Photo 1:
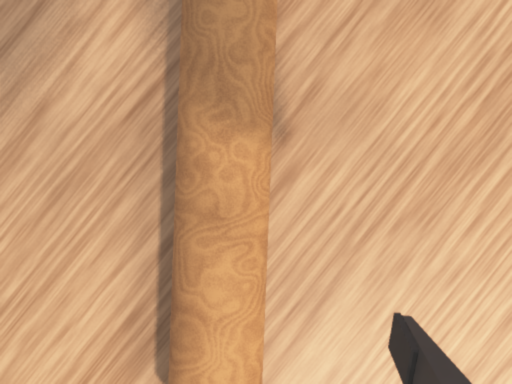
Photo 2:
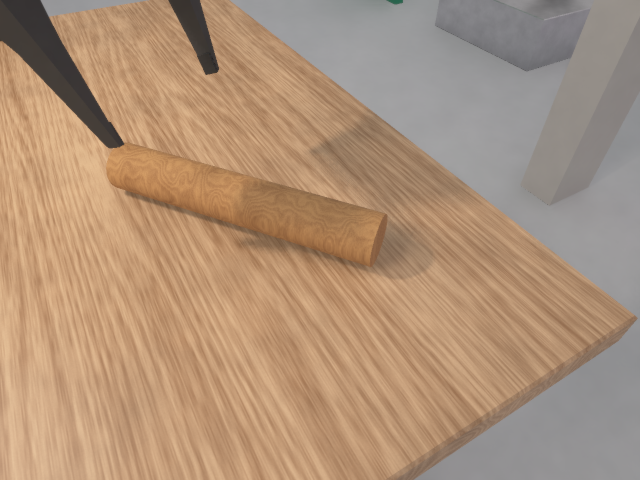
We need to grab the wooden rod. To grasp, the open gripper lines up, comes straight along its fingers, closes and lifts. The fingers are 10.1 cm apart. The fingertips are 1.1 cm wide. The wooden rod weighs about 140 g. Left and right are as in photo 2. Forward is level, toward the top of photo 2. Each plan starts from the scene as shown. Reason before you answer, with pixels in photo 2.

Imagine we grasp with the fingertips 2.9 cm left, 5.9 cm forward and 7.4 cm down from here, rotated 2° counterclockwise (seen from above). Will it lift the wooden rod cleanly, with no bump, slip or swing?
Open fingertips: (135, 182) and (202, 120)
Their height above the table: 0.9 cm
Way in: a finger hits the wooden rod at (112, 150).
Answer: No.

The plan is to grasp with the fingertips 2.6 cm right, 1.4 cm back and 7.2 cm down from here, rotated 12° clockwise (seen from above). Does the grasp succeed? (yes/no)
Open fingertips: (171, 242) and (264, 170)
Their height above the table: 1.0 cm
Way in: clear.
The fingers overlap it by 3.1 cm from their tips.
Width at the pads: 3.9 cm
Once gripped, the pads press on it about 10° from head-on.
Weight: about 140 g
Center of mass: (240, 199)
The pads can hold that.
Answer: yes

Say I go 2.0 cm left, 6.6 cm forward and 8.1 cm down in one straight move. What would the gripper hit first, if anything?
Path of the gripper's tip: (170, 105) to (186, 151)
Height above the table: 8.2 cm to 0.2 cm
After 6.7 cm, a finger hits the wooden rod at (135, 172).
Answer: The wooden rod

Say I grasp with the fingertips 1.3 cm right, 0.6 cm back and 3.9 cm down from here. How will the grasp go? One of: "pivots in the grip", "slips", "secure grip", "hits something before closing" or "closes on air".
Open fingertips: (155, 202) and (235, 125)
Their height above the table: 4.3 cm
Way in: clear.
Between the pads: nothing. They close 0.4 cm short of it.
Answer: closes on air

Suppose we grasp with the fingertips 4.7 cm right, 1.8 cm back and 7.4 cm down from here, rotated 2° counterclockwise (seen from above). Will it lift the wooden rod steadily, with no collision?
Open fingertips: (216, 254) and (277, 170)
Their height above the table: 0.8 cm
Way in: clear.
The fingers overlap it by 3.3 cm from their tips.
Width at the pads: 3.6 cm
Once gripped, the pads press on it head-on.
Weight: about 140 g
Center of mass: (240, 199)
The pads can hold that.
Answer: Yes.

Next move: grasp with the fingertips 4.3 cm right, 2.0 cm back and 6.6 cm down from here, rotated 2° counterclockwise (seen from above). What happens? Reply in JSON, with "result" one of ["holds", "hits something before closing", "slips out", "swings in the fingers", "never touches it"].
Open fingertips: (208, 248) and (272, 164)
Their height above the table: 1.6 cm
Way in: clear.
The fingers overlap it by 2.4 cm from their tips.
Width at the pads: 3.7 cm
Once gripped, the pads press on it head-on.
Weight: about 140 g
Center of mass: (240, 199)
The pads can hold that.
Answer: {"result": "holds"}

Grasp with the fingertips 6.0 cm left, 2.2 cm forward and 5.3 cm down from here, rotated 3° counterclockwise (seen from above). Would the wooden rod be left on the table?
Open fingertips: (70, 192) and (152, 121)
Their height above the table: 2.9 cm
Way in: clear.
The fingers overlap it by 0.3 cm from their tips.
They meet a corner or a slope.
That's too steep for friction to hold.
Answer: Yes.
